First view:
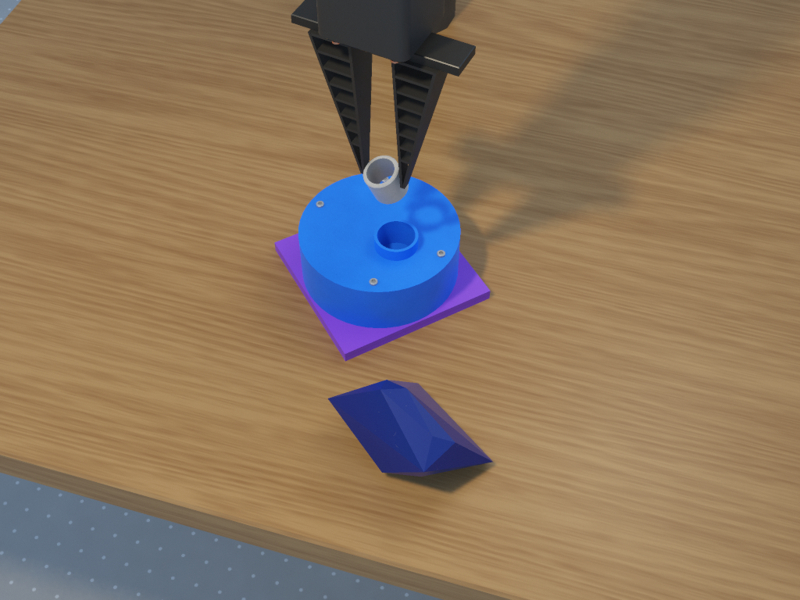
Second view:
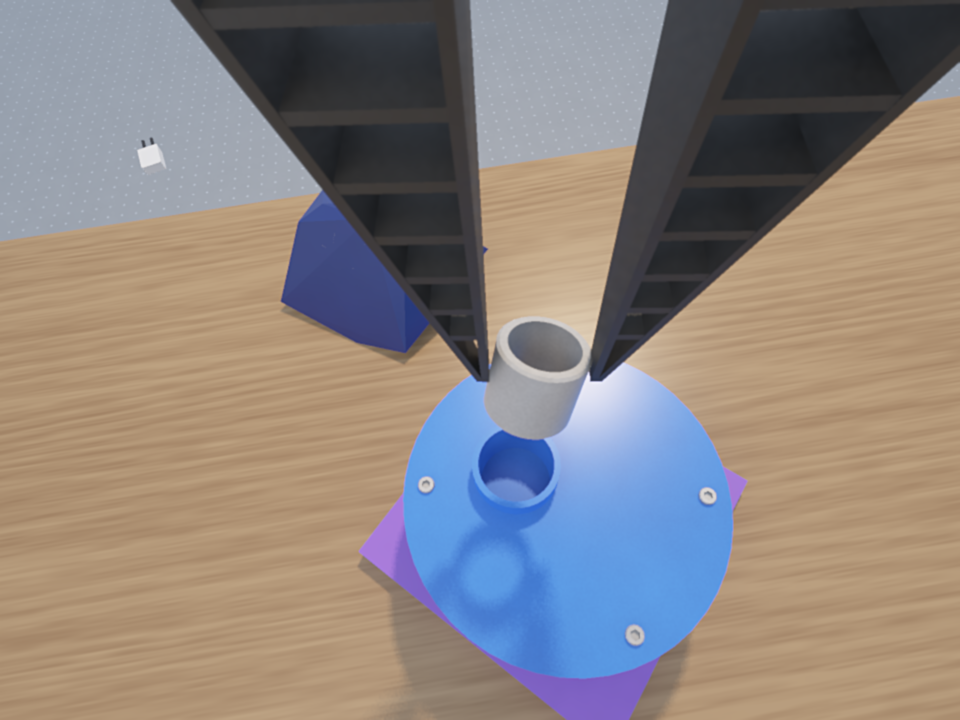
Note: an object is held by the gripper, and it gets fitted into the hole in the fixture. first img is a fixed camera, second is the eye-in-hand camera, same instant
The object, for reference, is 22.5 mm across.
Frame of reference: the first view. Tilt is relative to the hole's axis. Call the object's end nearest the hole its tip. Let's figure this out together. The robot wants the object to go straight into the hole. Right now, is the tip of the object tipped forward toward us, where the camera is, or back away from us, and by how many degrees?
Back away from us, 13 degrees.

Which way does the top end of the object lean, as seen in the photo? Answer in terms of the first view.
Left

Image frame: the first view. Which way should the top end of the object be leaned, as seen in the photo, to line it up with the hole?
Right

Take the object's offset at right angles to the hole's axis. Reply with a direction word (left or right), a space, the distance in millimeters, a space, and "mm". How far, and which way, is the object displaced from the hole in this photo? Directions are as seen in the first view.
left 2.9 mm
